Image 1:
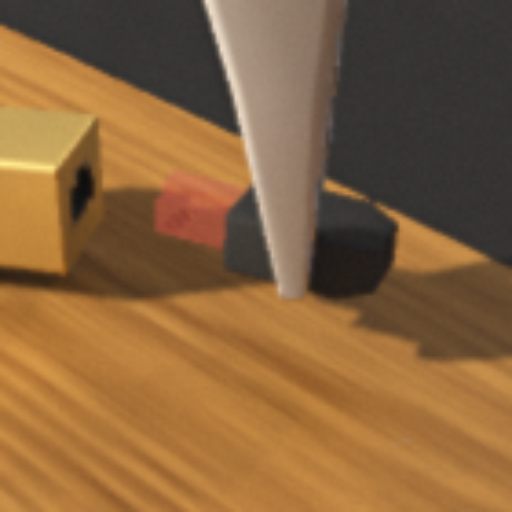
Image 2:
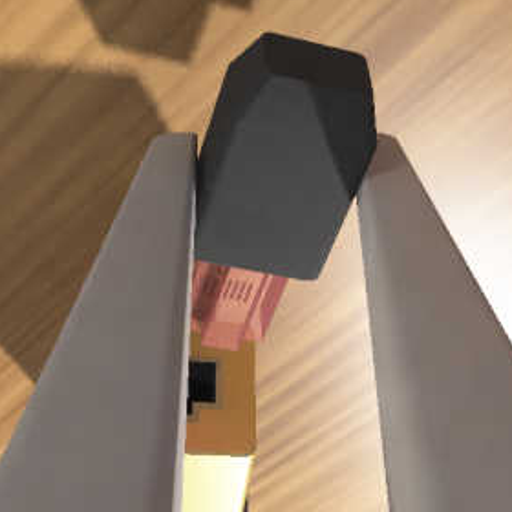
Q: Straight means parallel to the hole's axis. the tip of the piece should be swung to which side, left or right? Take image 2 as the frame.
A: right

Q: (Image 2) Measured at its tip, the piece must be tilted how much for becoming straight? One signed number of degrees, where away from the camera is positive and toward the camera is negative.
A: +4.1°

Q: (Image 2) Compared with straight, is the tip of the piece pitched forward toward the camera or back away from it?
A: The tip is pitched forward toward the camera.

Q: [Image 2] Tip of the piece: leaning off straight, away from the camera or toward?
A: Toward

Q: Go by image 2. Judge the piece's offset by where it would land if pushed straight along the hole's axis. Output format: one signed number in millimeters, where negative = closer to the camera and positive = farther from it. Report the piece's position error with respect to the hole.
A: -2.8

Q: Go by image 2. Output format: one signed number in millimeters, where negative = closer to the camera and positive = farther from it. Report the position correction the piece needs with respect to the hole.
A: 2.8

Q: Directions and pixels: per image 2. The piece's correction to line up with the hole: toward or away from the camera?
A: Away

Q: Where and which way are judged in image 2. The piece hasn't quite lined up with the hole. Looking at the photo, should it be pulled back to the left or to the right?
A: It should be pulled back to the left.
